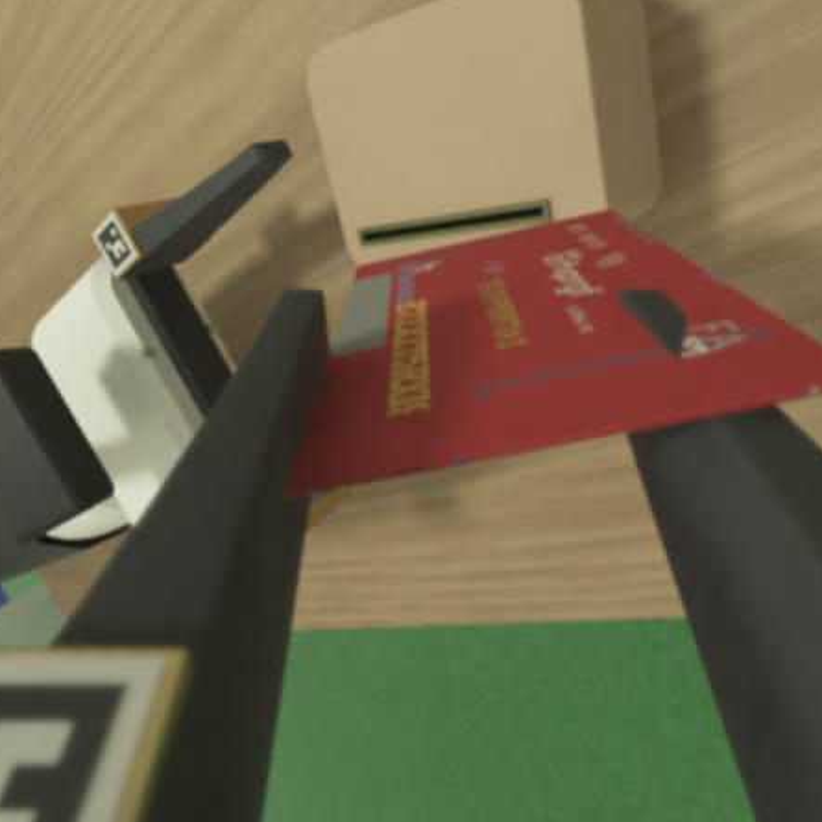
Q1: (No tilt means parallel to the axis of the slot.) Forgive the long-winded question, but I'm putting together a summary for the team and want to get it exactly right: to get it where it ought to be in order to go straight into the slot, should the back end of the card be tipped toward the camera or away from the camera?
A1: Away

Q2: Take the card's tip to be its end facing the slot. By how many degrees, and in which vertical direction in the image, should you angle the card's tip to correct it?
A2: 12° down

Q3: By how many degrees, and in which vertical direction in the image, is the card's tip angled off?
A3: 12° up

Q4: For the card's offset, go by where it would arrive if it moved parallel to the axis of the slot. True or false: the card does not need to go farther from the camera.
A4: False

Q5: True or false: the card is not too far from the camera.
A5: True

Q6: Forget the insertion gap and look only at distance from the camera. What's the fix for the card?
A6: Move it away from the camera.

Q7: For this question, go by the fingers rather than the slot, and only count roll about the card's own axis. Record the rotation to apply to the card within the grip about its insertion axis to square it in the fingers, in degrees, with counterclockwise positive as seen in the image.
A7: -13°

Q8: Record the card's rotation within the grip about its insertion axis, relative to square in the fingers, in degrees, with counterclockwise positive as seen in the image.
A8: +13°
